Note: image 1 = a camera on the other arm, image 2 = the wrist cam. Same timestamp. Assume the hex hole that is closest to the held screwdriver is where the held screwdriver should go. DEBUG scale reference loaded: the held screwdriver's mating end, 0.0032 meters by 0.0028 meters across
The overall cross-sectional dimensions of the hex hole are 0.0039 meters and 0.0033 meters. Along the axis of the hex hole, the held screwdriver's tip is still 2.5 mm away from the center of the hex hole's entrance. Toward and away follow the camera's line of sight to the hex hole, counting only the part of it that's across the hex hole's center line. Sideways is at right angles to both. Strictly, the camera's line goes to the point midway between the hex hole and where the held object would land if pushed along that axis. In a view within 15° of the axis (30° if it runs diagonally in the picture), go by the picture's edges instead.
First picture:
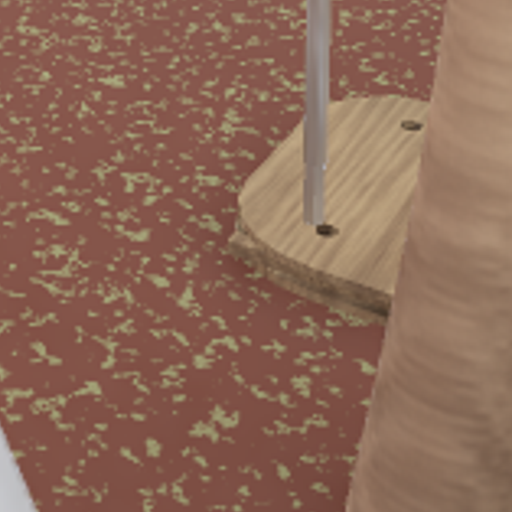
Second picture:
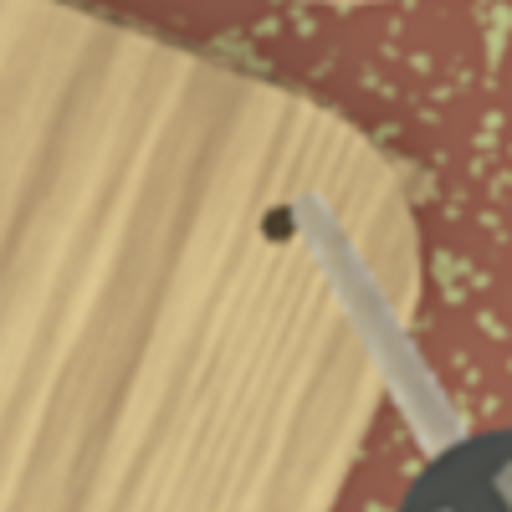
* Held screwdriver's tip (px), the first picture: (313, 221)
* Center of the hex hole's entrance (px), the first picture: (326, 230)
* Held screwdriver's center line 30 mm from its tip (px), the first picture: (318, 34)
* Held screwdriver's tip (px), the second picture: (307, 208)
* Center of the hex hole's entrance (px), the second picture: (280, 225)
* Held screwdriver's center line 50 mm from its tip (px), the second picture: (441, 434)
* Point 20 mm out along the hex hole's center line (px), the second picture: (308, 300)
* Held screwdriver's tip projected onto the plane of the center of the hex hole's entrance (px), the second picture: (304, 199)
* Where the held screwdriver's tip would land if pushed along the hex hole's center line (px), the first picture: (311, 236)
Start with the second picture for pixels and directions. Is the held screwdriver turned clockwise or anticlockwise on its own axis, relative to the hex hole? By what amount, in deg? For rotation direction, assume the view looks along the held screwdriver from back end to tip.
Can't tell exactly from this view: somewhere between 11 degrees clockwise and 23 degrees anticlockwise. A closer look or another angle would help.
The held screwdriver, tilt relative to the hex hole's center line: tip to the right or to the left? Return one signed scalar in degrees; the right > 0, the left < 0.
-3
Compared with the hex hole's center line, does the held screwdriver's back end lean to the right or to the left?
Right
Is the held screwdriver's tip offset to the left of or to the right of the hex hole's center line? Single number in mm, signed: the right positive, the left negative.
2.7
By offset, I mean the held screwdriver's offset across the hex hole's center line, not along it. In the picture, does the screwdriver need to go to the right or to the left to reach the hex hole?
It needs to go to the left.
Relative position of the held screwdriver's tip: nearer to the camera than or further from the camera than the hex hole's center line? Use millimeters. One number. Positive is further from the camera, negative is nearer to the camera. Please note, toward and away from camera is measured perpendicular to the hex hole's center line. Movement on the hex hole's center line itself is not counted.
-1.2
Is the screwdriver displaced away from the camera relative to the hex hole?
No
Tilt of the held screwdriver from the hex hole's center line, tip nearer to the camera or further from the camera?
Nearer
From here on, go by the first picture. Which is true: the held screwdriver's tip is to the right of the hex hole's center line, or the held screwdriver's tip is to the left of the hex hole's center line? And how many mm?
Left, 1.8 mm
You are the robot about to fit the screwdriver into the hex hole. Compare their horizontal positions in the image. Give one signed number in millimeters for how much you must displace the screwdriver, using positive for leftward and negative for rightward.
-1.8 mm
